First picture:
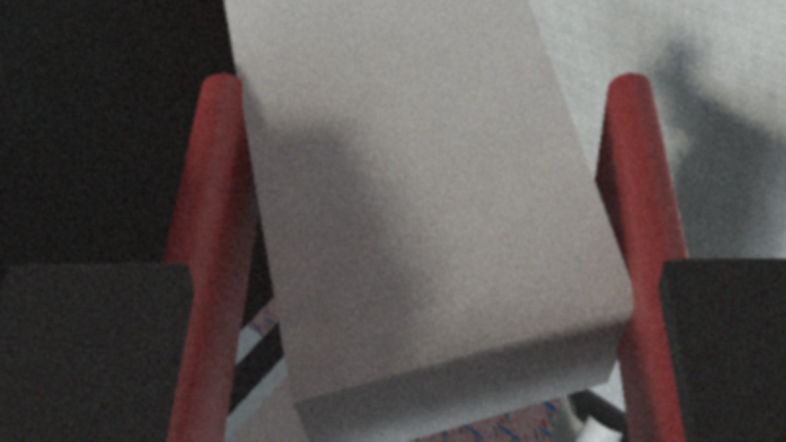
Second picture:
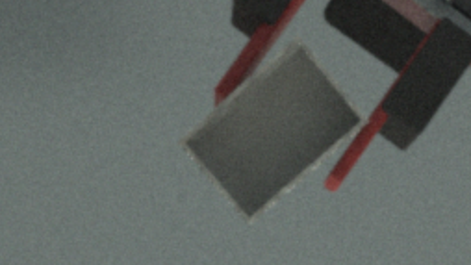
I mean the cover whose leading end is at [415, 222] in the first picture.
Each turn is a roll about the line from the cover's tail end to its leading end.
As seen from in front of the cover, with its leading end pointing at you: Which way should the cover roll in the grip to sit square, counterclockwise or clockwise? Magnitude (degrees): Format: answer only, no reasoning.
Counterclockwise, 14°
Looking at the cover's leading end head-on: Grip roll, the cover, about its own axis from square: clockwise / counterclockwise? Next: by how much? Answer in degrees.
Clockwise, 14°
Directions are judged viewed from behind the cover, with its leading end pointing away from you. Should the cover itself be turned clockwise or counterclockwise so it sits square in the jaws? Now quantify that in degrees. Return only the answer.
Clockwise, 14°
